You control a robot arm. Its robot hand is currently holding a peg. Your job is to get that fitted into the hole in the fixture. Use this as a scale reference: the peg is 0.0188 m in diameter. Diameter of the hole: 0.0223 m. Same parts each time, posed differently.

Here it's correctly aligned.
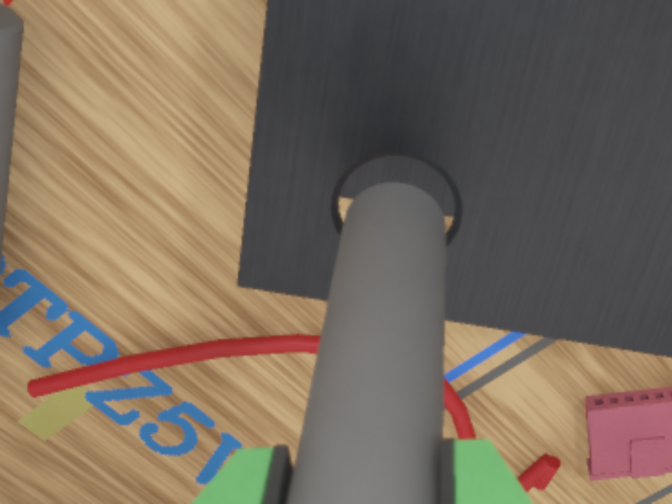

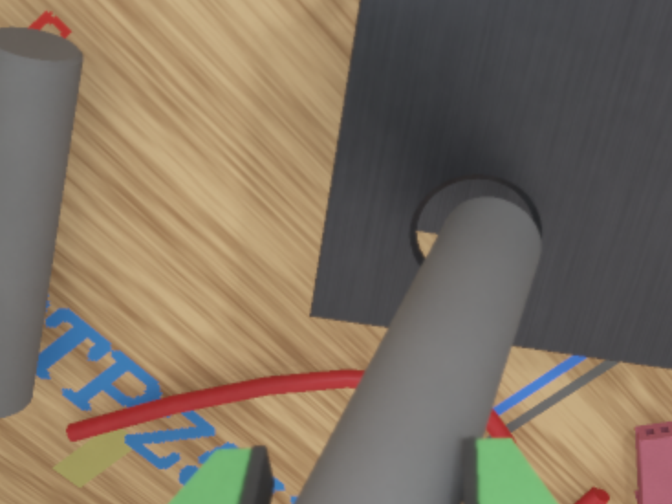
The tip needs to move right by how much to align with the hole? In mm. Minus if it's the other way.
-2.9
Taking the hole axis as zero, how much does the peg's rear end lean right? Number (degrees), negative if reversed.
-15.6
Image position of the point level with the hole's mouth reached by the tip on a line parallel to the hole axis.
(491, 232)

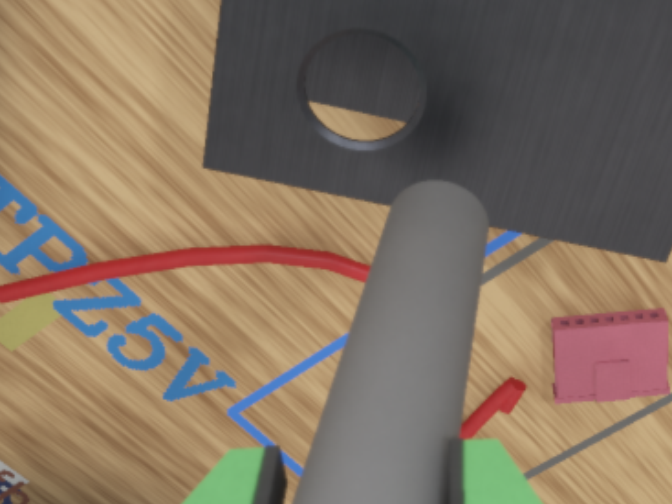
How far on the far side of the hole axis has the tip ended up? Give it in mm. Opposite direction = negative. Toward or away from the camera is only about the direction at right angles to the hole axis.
+15.9
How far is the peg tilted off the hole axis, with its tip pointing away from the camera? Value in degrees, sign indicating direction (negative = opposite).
-1.3
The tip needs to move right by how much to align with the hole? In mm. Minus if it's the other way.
-17.1
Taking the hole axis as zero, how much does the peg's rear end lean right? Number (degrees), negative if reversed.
-6.0
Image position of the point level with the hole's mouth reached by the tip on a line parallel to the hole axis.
(440, 175)

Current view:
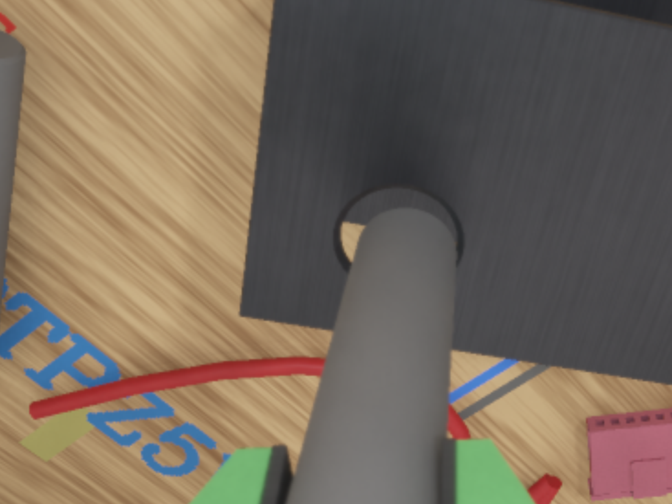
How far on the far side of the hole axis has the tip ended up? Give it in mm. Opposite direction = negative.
+0.1
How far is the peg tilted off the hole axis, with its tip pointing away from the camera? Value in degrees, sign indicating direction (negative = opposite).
+4.8
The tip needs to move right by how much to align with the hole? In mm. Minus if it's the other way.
-1.7
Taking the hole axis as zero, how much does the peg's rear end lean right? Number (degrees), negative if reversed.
-2.1
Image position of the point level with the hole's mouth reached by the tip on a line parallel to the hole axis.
(407, 242)

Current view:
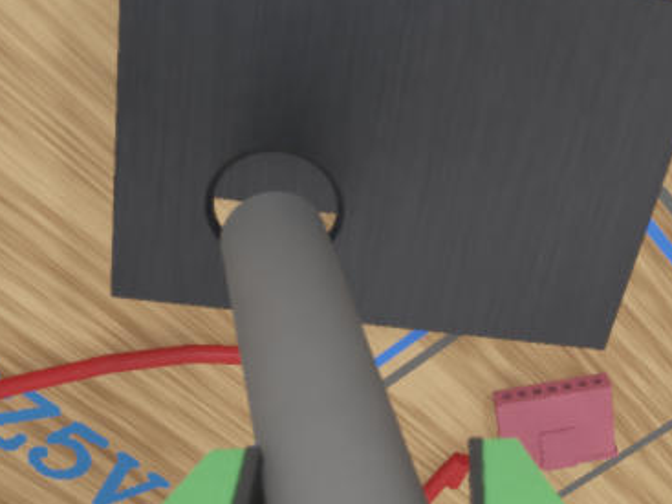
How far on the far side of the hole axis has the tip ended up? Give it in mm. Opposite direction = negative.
+3.8
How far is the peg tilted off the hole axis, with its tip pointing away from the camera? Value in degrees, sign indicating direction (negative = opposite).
+2.9
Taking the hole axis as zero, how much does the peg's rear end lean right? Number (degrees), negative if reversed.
+11.3
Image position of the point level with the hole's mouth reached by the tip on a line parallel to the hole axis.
(274, 227)

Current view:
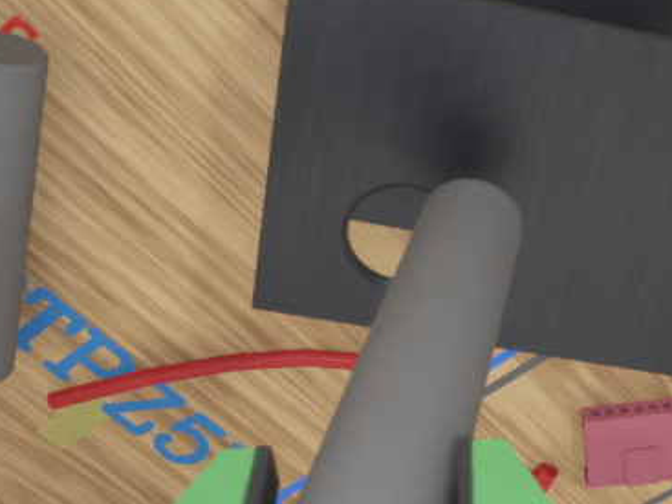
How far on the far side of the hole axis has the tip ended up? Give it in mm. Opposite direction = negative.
-11.8
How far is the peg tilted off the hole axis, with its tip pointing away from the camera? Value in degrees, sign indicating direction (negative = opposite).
-1.5
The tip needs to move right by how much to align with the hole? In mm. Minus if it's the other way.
-13.4
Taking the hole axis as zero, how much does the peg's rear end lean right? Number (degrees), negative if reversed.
-10.7
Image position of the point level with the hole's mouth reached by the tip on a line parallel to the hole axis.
(471, 188)

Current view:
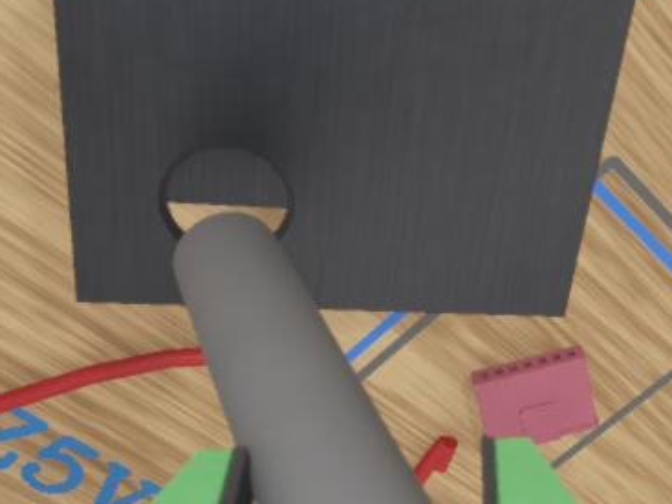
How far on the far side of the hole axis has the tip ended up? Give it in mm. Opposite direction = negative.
+4.9
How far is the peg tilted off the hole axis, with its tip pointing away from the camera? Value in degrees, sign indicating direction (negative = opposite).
+6.2
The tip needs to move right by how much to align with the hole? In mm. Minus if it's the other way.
-1.3
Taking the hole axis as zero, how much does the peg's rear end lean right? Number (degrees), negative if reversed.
+15.1
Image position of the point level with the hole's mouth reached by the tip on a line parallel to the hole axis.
(230, 226)

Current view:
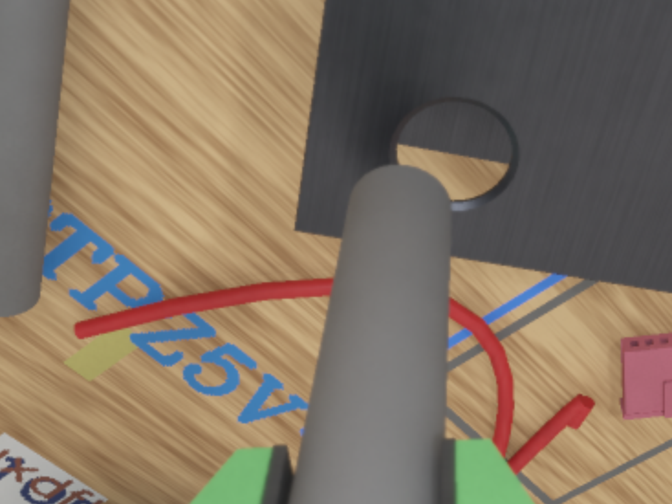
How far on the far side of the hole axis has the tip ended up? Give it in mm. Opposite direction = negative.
+4.2
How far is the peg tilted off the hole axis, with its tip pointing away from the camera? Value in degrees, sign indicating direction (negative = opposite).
0.0
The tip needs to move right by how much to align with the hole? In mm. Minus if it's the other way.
+9.7
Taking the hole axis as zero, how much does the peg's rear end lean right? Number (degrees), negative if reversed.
-1.0
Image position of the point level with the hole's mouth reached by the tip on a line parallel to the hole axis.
(403, 172)
